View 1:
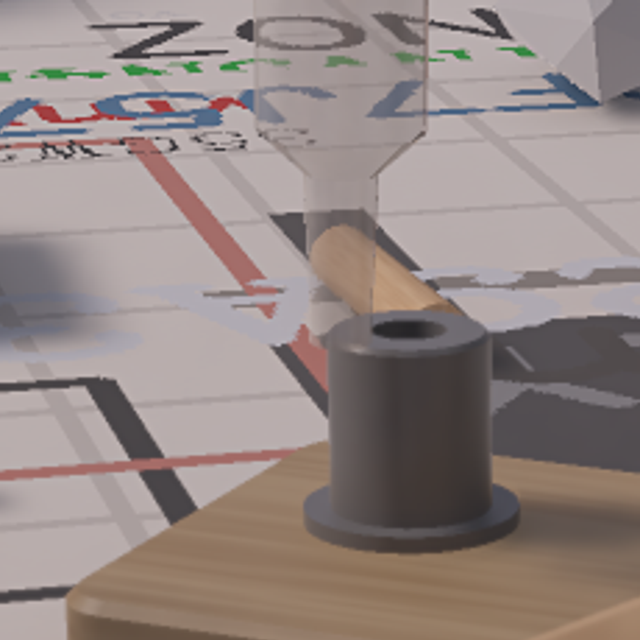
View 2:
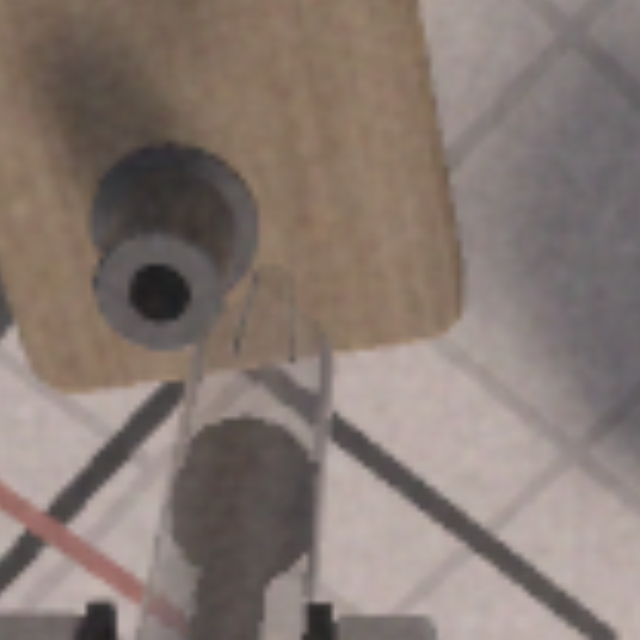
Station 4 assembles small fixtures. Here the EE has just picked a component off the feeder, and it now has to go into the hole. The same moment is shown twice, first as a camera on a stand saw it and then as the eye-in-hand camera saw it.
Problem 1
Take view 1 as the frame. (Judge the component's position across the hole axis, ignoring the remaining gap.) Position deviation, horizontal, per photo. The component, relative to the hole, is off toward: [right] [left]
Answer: Left
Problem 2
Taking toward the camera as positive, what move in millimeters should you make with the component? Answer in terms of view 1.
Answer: -9.2 mm
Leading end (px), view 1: [340, 342]
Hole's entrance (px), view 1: [408, 329]
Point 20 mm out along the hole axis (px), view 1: [404, 50]
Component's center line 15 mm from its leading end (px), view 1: [341, 128]
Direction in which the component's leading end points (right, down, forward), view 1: [-0.04, 0.92, 0.38]
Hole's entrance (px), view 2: [159, 293]
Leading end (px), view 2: [273, 287]
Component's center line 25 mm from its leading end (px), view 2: [254, 423]
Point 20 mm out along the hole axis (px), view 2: [132, 406]
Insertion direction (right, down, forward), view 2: [0.02, -0.63, 0.78]
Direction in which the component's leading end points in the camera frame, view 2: [0.02, -0.60, 0.80]
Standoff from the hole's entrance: 1.6 mm
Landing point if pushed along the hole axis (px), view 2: [274, 279]
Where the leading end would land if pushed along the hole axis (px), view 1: [341, 365]
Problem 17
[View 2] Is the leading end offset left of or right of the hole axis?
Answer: Right
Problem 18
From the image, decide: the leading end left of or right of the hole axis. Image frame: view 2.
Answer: Right
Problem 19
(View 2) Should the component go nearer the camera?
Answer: No
